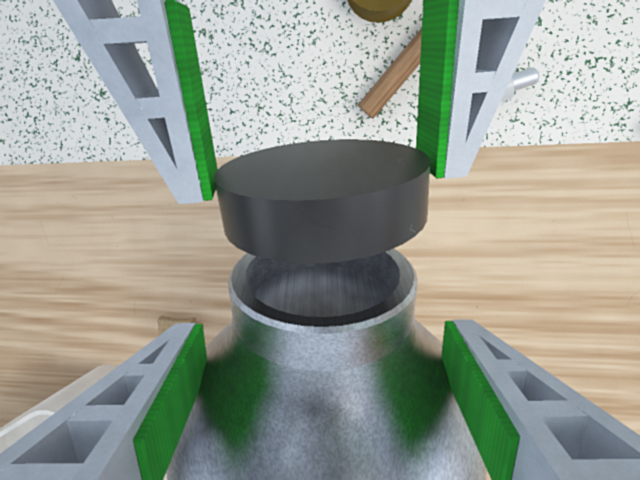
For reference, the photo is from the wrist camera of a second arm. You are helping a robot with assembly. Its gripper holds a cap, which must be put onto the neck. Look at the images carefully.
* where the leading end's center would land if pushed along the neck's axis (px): (325, 252)
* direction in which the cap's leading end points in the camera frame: [0.08, 0.90, 0.43]
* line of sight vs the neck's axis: 59°
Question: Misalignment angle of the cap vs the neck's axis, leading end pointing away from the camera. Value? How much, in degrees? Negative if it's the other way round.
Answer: -1
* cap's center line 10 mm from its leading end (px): (321, 172)
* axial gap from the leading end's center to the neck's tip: 1.0 cm
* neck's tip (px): (322, 269)
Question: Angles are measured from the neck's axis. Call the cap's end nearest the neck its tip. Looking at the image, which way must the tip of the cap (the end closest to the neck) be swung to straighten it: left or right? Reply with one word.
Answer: left
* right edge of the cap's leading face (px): (424, 208)
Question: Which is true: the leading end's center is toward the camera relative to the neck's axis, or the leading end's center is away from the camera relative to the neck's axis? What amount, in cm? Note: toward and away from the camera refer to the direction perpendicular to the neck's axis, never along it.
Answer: away, 0.8 cm
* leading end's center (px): (324, 214)
